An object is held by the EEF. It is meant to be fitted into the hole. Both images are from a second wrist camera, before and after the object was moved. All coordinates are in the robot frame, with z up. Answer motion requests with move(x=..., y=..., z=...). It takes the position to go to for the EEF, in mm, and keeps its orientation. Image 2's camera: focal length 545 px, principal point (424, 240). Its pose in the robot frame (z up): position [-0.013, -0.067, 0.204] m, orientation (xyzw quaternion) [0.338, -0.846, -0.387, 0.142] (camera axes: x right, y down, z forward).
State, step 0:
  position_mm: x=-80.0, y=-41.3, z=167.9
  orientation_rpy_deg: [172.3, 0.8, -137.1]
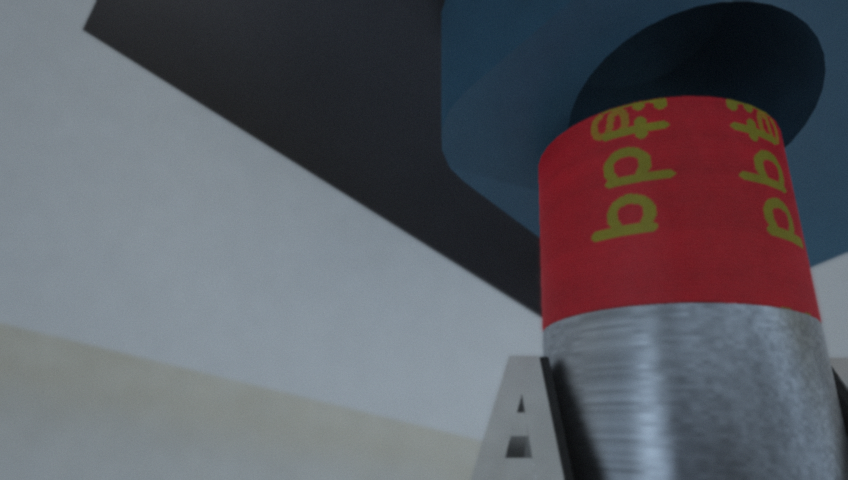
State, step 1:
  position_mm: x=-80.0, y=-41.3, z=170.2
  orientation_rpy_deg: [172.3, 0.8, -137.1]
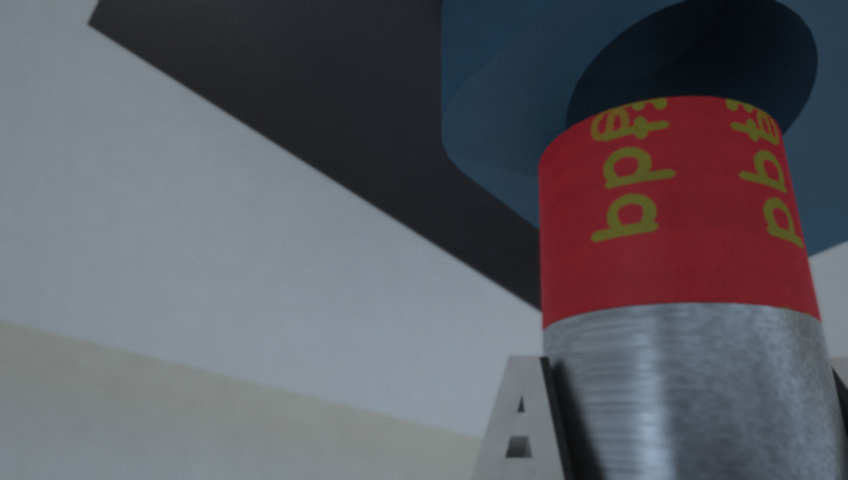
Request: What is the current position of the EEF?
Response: x=-80.0, y=-41.3, z=170.2
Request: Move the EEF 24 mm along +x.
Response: move(x=-56.0, y=-41.3, z=170.2)
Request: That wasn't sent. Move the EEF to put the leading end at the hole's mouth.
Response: move(x=-81.6, y=-48.2, z=162.4)
